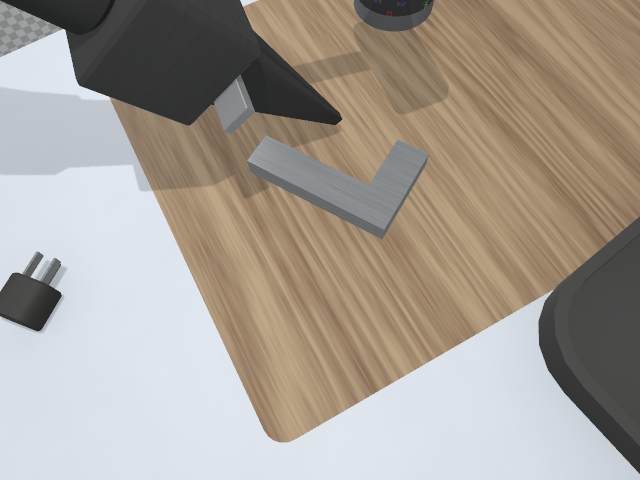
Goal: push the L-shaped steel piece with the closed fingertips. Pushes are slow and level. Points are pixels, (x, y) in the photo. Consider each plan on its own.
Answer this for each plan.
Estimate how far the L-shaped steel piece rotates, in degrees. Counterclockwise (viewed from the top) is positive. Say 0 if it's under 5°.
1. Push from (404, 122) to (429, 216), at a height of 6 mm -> -54
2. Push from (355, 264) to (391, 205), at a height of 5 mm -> 20
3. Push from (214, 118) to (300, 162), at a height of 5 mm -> 0
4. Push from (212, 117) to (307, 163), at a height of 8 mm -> 0
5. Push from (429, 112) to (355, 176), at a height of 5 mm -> 0
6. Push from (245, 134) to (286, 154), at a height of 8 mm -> 0
